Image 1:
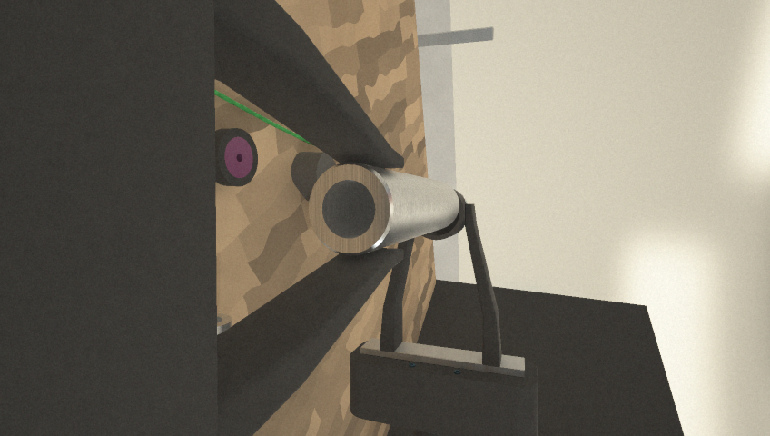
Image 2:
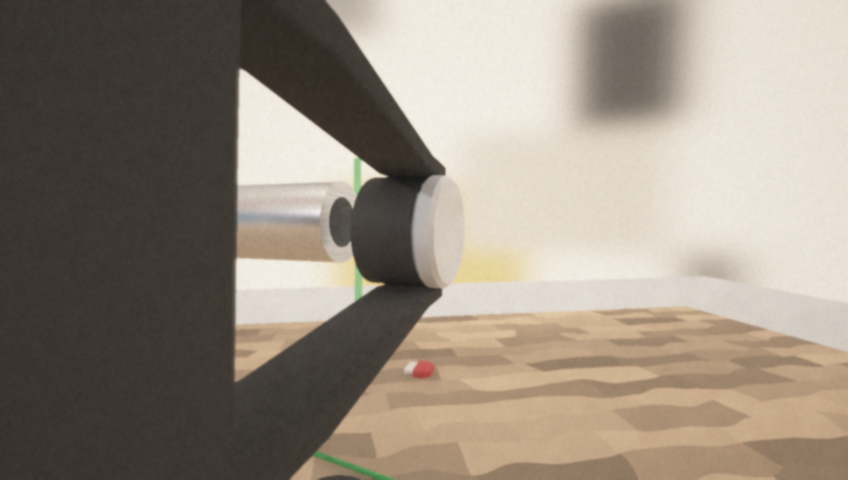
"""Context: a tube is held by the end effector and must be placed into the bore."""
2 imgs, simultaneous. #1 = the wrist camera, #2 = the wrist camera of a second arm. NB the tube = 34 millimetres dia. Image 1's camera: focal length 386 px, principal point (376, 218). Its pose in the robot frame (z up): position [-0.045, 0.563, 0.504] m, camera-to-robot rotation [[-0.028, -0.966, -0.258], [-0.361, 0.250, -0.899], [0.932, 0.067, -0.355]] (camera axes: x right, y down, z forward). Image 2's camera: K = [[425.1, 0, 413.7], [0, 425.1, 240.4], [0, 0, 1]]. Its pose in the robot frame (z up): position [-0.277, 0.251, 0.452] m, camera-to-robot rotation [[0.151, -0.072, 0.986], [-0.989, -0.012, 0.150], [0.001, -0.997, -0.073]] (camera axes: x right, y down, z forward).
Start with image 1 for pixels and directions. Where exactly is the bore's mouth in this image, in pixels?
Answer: (435, 212)
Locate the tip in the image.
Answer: (434, 205)
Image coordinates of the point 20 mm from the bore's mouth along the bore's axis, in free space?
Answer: (429, 212)
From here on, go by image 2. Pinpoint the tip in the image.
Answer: (342, 222)
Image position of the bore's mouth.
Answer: (377, 230)
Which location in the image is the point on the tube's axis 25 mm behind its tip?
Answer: (292, 222)
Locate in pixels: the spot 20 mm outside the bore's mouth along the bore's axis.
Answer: (333, 229)
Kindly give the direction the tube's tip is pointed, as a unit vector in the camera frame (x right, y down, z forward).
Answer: [0.94, 0.02, -0.35]
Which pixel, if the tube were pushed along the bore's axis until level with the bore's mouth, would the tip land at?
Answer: (383, 223)
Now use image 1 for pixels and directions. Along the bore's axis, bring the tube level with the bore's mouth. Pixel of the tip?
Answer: (439, 205)
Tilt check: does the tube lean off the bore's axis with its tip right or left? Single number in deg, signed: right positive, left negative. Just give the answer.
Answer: +1
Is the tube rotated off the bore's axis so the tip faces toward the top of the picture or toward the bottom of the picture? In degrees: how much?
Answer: 1° up
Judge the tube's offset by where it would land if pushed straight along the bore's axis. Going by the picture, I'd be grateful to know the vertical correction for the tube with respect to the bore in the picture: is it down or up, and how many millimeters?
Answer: Down, 5 mm
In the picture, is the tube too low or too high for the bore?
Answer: It's too high in the picture.
